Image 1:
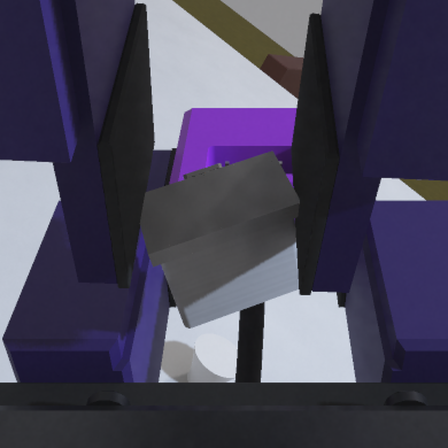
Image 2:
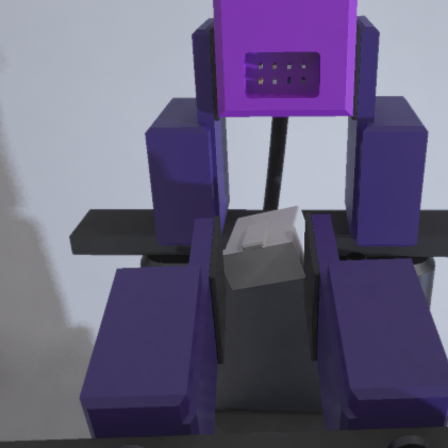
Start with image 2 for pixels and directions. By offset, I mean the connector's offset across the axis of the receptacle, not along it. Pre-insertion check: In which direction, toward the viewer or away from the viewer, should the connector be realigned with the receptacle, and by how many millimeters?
Toward the viewer, 33 mm

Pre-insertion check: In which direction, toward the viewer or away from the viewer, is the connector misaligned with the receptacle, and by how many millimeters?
Away from the viewer, 33 mm

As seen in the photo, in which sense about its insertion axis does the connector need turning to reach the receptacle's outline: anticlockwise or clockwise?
clockwise

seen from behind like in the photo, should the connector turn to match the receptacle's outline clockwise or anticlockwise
clockwise

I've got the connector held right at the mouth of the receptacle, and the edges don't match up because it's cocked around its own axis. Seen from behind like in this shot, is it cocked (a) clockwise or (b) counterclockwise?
b

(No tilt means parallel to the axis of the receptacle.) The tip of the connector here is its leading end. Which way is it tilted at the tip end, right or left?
right

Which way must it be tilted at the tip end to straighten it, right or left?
left

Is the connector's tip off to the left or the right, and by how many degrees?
The right, 6.5°

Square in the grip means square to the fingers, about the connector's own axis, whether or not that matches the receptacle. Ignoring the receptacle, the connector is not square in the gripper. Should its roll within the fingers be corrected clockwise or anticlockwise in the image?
Clockwise

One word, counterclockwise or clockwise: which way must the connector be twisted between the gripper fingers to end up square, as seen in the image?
clockwise

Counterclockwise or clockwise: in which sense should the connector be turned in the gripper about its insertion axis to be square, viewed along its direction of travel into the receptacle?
Clockwise

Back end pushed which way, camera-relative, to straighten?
Toward the camera.
